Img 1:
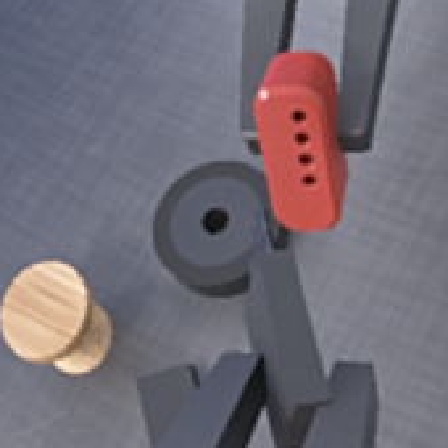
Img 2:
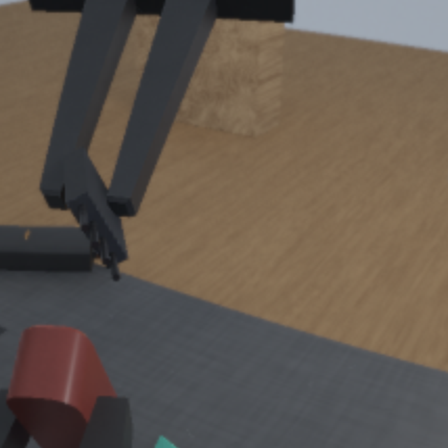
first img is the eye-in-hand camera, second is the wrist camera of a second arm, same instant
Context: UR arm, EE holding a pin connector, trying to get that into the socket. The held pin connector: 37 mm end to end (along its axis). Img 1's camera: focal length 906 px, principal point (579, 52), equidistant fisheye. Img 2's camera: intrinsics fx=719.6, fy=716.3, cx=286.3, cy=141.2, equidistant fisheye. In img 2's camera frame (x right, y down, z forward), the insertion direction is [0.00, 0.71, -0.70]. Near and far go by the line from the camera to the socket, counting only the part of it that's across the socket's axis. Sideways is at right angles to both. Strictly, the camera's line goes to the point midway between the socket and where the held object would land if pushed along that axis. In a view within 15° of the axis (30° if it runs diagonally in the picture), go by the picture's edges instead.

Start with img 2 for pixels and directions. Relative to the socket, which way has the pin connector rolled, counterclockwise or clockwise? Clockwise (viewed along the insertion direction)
clockwise
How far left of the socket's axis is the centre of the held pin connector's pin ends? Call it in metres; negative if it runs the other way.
-0.0045
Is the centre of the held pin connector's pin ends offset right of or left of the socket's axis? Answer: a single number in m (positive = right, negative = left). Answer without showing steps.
+0.0045
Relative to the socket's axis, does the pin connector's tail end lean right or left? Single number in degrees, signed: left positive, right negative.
+9
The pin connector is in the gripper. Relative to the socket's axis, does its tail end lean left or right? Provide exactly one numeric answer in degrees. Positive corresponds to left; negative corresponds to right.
+9
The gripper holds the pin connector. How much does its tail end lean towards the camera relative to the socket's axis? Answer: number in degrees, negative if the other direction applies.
-26
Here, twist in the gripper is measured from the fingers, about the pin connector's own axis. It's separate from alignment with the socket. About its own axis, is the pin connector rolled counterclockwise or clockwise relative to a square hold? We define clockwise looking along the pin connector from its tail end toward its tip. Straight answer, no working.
clockwise
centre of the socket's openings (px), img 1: (304, 150)
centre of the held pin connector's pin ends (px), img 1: (256, 235)
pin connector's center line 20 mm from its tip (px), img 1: (278, 335)
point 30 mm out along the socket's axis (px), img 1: (277, 244)
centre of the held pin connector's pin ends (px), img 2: (100, 253)
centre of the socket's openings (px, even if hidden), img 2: (59, 356)
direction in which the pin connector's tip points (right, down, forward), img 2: [0.29, 0.38, -0.88]
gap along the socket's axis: 0.0269 m
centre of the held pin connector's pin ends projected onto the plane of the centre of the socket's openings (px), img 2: (81, 358)
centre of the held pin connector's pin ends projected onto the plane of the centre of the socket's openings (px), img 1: (282, 152)
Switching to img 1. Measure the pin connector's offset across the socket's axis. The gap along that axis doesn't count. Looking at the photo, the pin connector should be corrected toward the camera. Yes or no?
Yes
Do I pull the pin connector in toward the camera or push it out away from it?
Pull it in toward the camera, 2.2 mm.
